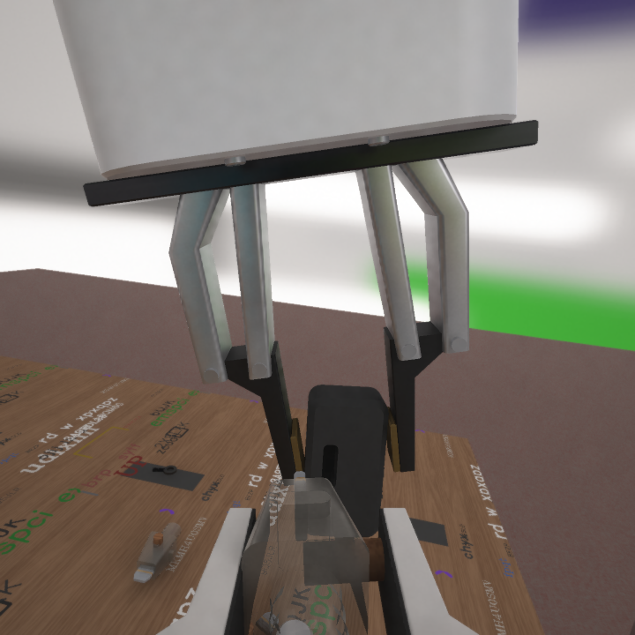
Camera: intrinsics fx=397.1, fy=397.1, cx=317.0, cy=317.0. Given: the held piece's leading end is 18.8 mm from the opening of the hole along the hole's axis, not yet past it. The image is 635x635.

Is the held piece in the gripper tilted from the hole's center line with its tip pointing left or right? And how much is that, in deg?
Left, 3°
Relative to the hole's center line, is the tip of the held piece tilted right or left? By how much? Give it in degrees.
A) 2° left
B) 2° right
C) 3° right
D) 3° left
D
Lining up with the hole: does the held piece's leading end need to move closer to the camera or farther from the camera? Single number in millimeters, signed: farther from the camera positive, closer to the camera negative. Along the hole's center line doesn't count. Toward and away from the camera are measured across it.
4.5
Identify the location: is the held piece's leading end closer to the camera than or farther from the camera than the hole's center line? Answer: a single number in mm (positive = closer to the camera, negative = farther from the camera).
4.5
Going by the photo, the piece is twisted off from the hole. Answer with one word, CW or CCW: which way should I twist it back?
CW
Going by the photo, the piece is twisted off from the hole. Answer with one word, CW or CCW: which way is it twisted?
CCW
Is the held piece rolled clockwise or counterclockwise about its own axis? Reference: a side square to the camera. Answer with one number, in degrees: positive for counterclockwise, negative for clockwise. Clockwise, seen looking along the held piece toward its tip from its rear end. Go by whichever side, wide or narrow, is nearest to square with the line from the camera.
-3
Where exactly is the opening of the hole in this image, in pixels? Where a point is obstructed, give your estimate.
[329, 466]
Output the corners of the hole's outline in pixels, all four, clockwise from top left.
[323, 444], [338, 445], [335, 488], [320, 487]
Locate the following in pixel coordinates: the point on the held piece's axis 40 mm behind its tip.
[306, 604]
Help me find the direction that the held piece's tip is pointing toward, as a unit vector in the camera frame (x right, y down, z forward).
[-0.08, -0.14, 0.99]
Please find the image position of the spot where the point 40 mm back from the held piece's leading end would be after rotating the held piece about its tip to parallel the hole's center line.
[294, 604]
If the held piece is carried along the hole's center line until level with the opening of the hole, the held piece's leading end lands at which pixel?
[300, 455]
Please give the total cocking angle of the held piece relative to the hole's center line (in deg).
3°
